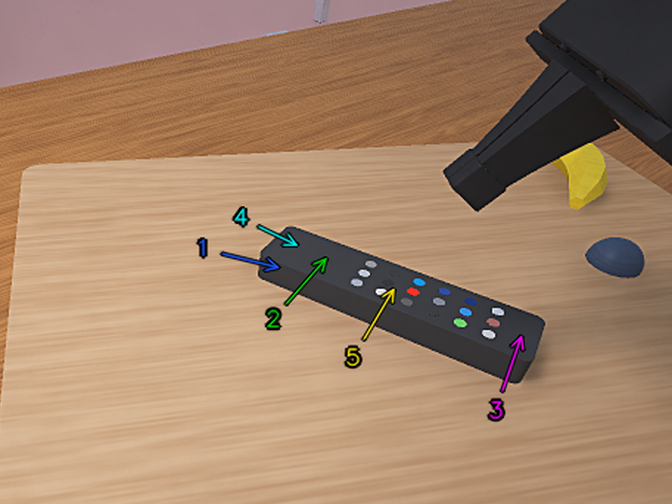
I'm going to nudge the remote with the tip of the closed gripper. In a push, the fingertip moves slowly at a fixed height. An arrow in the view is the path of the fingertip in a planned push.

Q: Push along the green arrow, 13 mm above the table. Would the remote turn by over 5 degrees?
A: Yes
